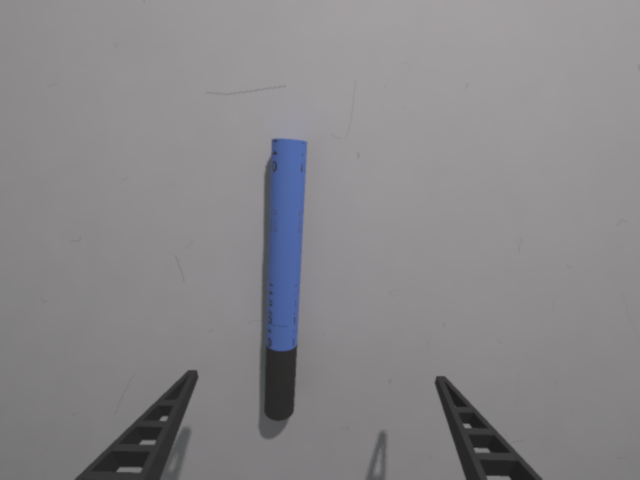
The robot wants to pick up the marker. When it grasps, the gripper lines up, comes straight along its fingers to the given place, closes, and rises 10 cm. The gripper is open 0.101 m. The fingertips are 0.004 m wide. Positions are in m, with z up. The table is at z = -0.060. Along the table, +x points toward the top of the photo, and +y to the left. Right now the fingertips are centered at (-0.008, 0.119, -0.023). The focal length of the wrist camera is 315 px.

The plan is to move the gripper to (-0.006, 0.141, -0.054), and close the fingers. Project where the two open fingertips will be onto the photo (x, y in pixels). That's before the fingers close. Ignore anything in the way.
(178, 331) and (371, 336)

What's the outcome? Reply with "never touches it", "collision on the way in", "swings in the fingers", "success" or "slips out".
success
